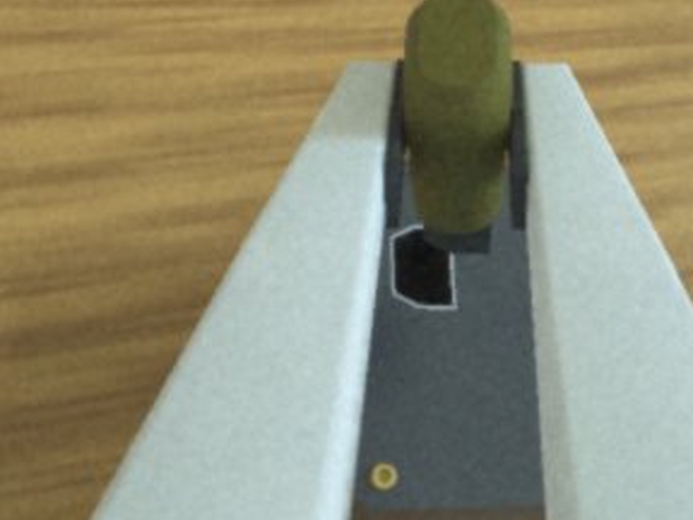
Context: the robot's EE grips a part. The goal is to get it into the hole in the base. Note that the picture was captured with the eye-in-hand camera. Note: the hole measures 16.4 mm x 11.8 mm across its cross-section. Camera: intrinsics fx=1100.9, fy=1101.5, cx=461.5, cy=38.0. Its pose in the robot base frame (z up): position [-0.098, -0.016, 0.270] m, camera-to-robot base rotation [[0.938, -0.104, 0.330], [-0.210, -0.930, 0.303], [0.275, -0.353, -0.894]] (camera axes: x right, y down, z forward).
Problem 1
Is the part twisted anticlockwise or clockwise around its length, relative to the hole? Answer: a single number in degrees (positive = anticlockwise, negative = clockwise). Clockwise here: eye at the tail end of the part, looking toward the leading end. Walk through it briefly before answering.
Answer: Across its leading end, its midline runs from (425, 211) to (489, 212)
Matched to the hole, that would run from (425, 214) to (489, 209)
So it's rolled about 5° clockwise
=> -5
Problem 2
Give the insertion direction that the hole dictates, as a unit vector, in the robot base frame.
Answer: [-0.04, -0.19, -0.98]
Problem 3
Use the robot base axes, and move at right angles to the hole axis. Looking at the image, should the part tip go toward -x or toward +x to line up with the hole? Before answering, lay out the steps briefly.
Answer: Move to the right ≈ 1.1 mm, along [0.96, -0.27, 0.01]
Move toward the bottom of the picture ≈ -1.8 mm, along [-0.27, -0.94, 0.19]
x: 1.1 × 0.96 + -1.8 × -0.27 = 1.5 mm
=> +x
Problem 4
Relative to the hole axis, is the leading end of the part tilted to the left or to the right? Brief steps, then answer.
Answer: Leading end at (457, 212)
50 mm back along its center line: (457, 67)
If it were straight, that would be at (548, 72)
The difference has a component of 88.3 px to the left
At about 6.75 px/mm, that's 88.3 / 6.75 = 13.1 mm
Its tail end leans asin(13.1 / 50) = 15° that way, so its leading end points to the right
=> right
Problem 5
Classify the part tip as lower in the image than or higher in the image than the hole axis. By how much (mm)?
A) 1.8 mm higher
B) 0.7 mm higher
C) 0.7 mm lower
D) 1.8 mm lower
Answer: D
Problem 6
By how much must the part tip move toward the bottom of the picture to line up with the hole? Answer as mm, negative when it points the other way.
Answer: -1.8
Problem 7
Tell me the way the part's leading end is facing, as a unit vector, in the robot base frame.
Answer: [0.22, -0.25, -0.94]
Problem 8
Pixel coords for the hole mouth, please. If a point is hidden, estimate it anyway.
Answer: (422, 266)
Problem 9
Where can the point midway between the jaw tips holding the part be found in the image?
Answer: (458, 85)
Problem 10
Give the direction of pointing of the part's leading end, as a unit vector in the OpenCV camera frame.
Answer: [0.00, 0.54, 0.84]
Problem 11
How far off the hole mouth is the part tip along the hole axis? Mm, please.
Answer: 31.4 mm
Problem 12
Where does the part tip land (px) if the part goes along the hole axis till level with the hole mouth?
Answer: (416, 274)
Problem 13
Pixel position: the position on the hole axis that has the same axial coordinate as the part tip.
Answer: (463, 203)
